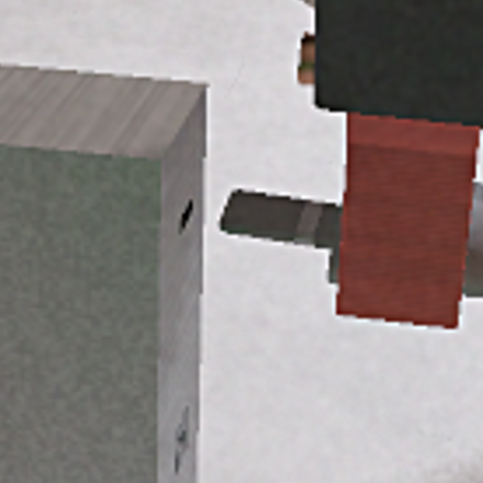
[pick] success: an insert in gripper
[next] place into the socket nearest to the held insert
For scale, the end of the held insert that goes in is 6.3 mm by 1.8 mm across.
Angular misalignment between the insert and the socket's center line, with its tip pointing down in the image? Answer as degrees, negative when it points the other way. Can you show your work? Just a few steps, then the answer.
Tip at (226, 210)
20 mm back along its center line: (405, 237)
If it were straight, that would be at (407, 228)
The difference has a component of 9.4 px down in the image
At about 9.28 px/mm, that's 9.4 / 9.28 = 1.0 mm
Its back end leans asin(1.0 / 20) = 3° that way, so its tip points up in the image
Answer: -3
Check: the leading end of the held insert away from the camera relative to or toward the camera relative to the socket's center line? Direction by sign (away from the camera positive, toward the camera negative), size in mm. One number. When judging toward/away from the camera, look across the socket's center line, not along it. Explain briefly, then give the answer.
Tip at (226, 210), socket at (186, 216)
Gap along the axis ≈ 4.0 mm
Pushed straight in, it lands at (190, 206)
Its miss has a component of 3.6 px away from the camera
Scale that way ≈ 1.65 px/mm
Offset = 3.6 / 1.65 = 2.2 mm
Answer: 2.2
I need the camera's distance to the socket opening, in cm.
16.6 cm
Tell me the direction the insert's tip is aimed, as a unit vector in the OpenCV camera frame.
[-0.97, -0.15, 0.20]
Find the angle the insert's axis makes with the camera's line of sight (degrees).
77
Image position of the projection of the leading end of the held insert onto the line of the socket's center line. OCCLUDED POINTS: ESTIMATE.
(221, 219)
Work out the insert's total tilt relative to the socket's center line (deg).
5
